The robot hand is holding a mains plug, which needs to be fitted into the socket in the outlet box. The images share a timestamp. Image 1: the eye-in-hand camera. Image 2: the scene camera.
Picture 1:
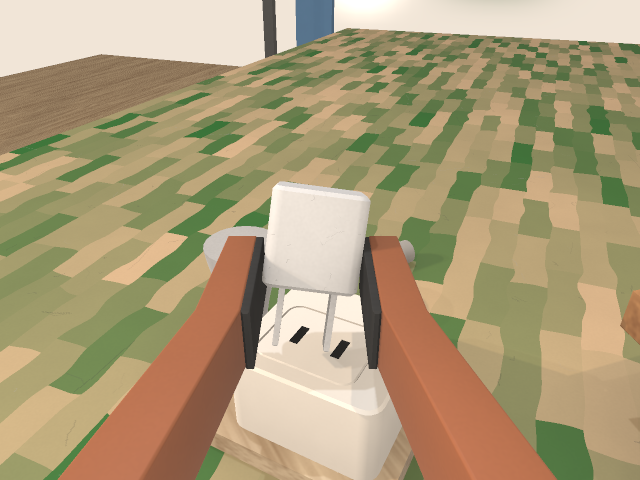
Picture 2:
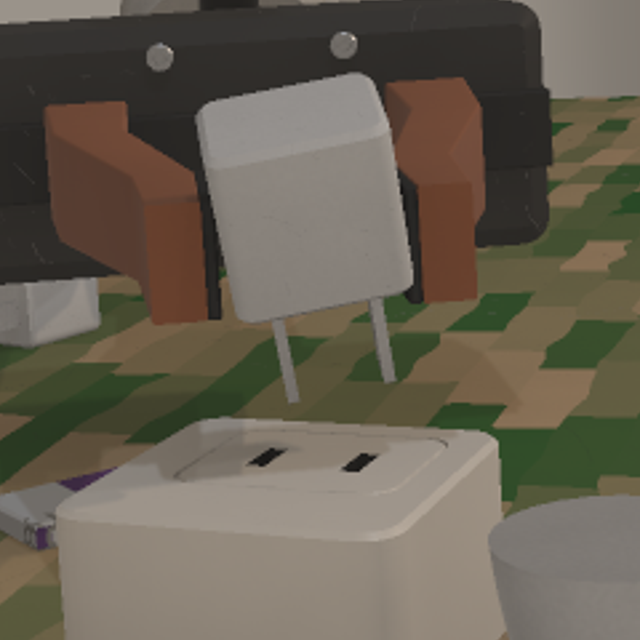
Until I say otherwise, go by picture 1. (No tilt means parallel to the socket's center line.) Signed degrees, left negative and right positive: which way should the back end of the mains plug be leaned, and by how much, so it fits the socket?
-8°
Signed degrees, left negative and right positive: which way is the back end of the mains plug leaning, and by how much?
+8°
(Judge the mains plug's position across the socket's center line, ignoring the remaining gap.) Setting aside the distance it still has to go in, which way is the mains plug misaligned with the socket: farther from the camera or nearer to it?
Nearer
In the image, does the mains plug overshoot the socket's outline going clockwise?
No.
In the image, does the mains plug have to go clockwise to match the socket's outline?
Yes.
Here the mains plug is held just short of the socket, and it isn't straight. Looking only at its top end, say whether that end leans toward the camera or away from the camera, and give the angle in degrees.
Away from the camera, 20°
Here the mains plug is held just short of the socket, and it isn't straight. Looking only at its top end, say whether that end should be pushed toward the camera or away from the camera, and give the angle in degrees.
Toward the camera, 20°
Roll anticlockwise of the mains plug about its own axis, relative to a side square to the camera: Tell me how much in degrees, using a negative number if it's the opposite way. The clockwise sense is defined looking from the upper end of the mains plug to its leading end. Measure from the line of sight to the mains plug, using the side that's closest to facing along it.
2
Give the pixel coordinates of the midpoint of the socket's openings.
(319, 341)
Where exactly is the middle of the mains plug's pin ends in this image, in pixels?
(300, 344)
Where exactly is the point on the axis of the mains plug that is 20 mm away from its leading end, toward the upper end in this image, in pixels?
(310, 267)
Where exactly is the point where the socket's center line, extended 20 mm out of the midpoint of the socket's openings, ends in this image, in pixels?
(319, 281)
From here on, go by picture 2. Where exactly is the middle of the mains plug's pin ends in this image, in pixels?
(339, 380)
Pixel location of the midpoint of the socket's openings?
(312, 459)
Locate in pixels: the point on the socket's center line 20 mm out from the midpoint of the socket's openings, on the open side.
(303, 304)
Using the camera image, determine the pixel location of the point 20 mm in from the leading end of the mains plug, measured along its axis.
(315, 251)
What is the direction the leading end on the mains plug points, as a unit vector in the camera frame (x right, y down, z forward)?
[0.15, 0.87, 0.47]
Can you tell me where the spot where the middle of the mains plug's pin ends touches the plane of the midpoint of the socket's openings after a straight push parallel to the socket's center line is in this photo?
(342, 436)
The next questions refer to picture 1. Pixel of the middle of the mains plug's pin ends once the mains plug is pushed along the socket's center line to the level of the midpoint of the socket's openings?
(301, 366)
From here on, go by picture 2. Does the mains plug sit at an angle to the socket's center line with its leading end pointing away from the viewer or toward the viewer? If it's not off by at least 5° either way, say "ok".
Away
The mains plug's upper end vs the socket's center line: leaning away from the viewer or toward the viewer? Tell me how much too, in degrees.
20° toward
